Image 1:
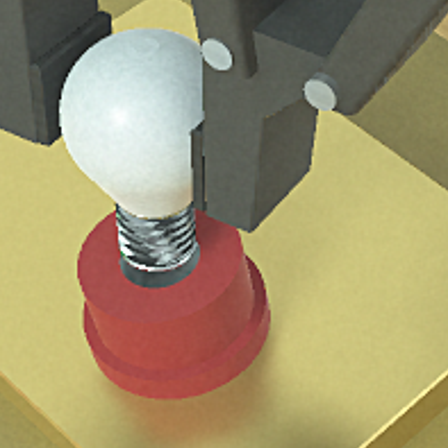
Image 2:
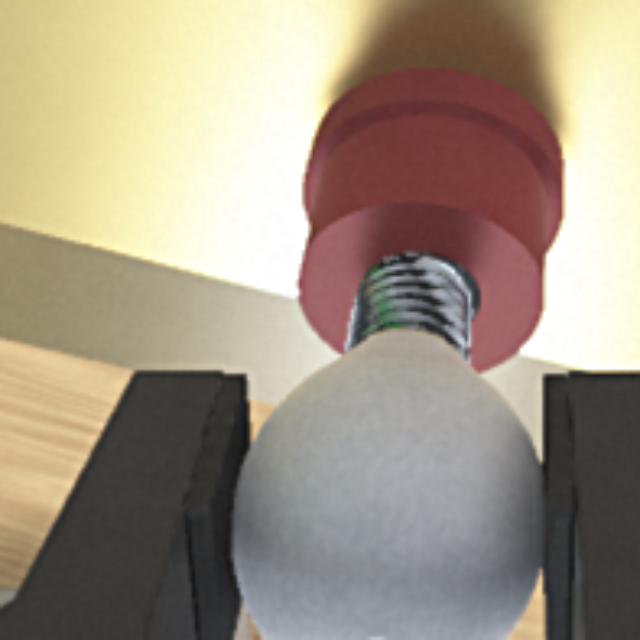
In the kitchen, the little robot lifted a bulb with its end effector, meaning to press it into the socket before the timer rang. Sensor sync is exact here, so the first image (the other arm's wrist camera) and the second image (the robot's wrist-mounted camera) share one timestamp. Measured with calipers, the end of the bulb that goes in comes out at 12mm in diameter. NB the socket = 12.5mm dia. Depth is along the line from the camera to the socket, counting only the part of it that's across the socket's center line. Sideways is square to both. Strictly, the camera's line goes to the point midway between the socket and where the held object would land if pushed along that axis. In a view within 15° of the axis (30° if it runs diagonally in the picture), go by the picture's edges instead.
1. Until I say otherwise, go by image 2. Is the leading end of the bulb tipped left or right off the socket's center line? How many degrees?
1° left
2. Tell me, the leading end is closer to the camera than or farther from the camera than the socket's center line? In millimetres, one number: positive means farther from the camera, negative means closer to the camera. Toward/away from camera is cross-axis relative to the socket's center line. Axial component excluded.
-0.6
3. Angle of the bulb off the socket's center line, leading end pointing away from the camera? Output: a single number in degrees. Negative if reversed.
11
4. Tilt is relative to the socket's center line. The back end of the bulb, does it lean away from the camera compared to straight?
No
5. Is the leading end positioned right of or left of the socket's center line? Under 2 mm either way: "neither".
neither
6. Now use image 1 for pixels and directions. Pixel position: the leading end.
[157, 247]
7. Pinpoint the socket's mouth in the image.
[159, 256]
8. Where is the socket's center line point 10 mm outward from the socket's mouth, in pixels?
[147, 216]
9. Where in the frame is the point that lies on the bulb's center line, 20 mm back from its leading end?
[152, 150]
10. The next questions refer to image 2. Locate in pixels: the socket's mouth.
[420, 295]
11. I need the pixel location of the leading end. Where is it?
[413, 300]
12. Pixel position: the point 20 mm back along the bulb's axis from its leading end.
[398, 449]
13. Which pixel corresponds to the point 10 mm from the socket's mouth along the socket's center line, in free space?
[409, 378]
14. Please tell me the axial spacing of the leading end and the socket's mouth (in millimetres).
1.2
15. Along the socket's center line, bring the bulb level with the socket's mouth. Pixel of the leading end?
[414, 290]
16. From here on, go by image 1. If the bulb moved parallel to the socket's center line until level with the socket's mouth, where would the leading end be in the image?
[159, 252]
